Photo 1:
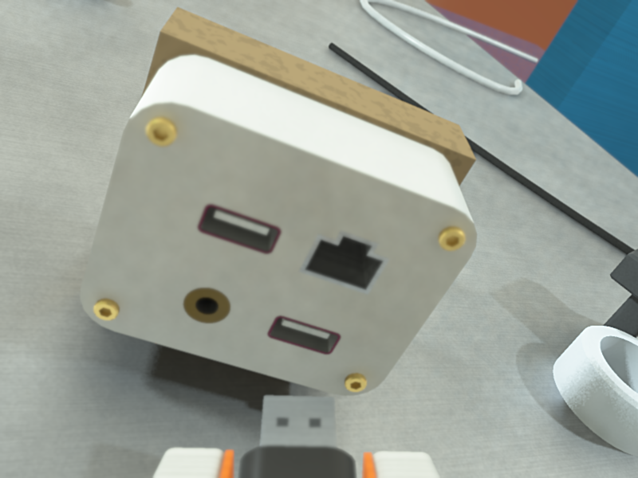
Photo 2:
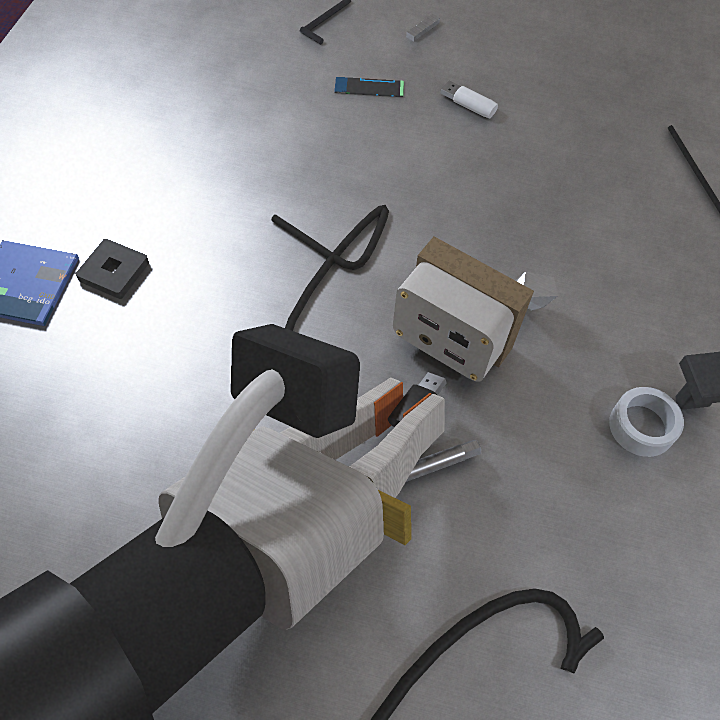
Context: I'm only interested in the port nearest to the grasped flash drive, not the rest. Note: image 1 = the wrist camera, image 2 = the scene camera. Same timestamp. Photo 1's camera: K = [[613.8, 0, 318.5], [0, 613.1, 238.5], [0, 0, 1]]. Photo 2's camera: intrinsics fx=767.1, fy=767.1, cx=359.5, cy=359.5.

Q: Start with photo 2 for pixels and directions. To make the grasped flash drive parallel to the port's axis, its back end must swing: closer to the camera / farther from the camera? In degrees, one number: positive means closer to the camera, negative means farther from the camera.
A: 0
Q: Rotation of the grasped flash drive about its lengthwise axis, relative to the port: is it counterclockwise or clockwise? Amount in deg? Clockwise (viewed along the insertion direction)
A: counterclockwise, 21°
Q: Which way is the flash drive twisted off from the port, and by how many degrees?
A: Counterclockwise, 21°
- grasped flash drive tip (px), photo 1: [299, 404]
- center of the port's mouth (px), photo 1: [304, 335]
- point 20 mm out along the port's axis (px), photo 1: [303, 417]
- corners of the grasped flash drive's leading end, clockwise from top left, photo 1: [264, 394], [334, 396], [333, 413], [264, 412]
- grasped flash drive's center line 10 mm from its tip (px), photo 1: [298, 453]
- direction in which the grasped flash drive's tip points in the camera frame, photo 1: [-0.01, -0.57, 0.82]
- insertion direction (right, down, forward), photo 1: [-0.01, -0.57, 0.82]
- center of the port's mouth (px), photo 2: [454, 356]
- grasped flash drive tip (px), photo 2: [437, 377]
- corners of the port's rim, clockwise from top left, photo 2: [445, 348], [464, 360], [463, 364], [444, 353]
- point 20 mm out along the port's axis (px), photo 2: [435, 381]
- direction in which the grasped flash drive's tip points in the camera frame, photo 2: [0.57, -0.70, 0.43]
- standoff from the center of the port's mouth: 17.2 mm
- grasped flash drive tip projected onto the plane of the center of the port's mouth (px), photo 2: [453, 356]
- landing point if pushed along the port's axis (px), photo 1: [300, 334]
